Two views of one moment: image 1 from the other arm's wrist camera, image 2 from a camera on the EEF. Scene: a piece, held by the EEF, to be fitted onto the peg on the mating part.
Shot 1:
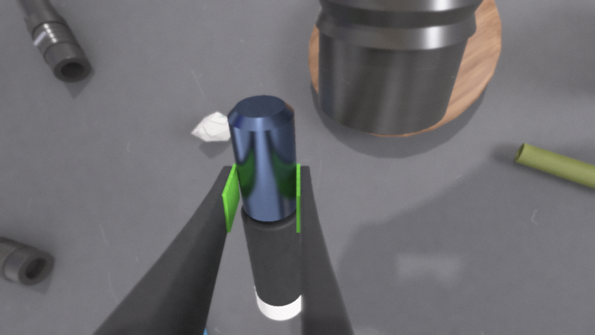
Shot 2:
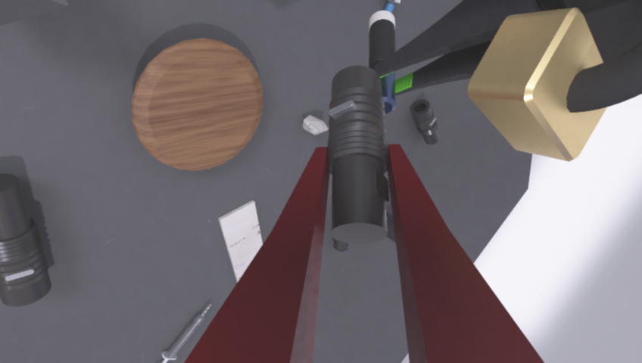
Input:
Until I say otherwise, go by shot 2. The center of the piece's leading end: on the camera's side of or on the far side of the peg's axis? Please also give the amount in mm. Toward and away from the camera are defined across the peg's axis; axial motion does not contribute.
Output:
21.4 mm to the camera's side
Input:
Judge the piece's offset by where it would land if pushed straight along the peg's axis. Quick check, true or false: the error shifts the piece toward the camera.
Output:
True
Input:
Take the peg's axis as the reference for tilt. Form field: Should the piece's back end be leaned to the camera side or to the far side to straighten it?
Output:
The back end should be leaned 2° to the far side.
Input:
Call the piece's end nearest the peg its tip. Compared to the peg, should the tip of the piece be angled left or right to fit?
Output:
Right.
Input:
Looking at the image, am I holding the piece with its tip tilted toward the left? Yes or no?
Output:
Yes
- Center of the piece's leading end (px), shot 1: x=380, y=100
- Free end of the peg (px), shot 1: x=260, y=105
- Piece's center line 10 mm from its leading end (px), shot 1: x=387, y=53
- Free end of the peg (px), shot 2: x=382, y=108
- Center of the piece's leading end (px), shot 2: x=356, y=84
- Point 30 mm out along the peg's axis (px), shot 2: x=383, y=151
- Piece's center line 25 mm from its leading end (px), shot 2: x=356, y=120
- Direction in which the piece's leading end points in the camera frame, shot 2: [0.04, -0.86, 0.50]
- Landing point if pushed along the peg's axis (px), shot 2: x=356, y=82
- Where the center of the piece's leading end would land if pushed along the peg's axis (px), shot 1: x=379, y=106
